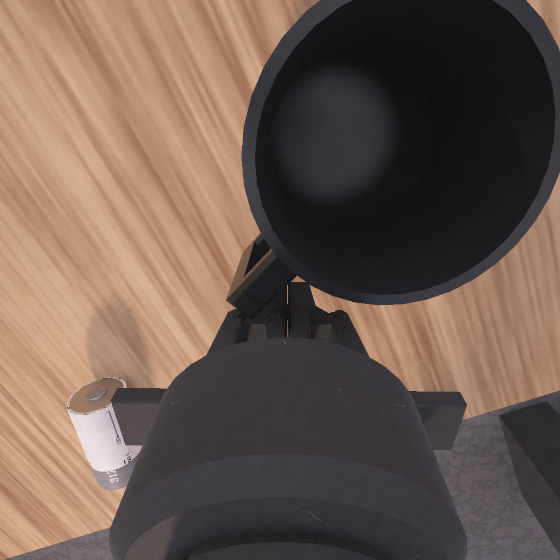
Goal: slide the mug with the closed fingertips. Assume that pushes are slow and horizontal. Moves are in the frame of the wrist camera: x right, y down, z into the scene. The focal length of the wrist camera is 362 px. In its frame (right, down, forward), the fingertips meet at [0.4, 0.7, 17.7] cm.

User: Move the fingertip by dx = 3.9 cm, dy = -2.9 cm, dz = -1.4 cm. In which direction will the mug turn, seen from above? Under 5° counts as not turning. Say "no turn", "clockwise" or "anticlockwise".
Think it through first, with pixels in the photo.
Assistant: The push goes from [287, 293] to [374, 229].
In the photo, it goes mostly right.
The center of mass is at [352, 162]. Projected to the push's height, it's at [348, 159].
The push's line passes below the center of mass.
Pushing right, below the center of mass, turns it counterclockwise.
Answer: anticlockwise

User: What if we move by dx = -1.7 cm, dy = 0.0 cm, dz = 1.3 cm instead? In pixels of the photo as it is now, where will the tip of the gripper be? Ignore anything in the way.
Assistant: [253, 292]

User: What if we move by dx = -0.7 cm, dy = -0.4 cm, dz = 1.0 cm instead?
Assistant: [273, 284]
